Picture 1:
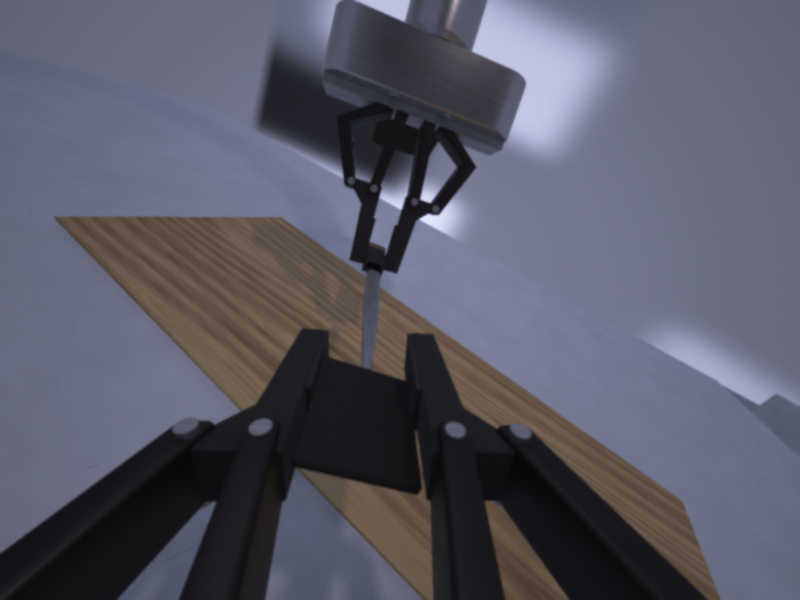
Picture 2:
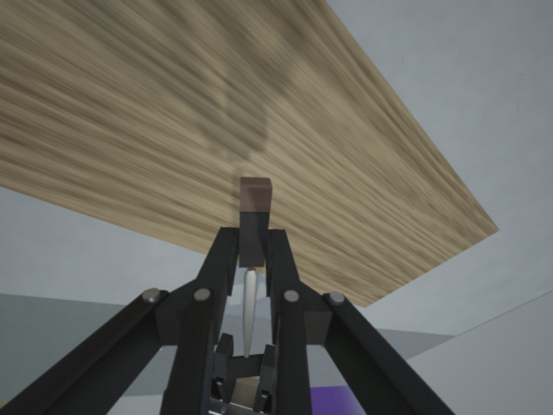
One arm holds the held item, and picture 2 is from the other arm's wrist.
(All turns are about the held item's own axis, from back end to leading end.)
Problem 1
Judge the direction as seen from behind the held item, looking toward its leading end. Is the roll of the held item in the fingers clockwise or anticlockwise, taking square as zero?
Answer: clockwise
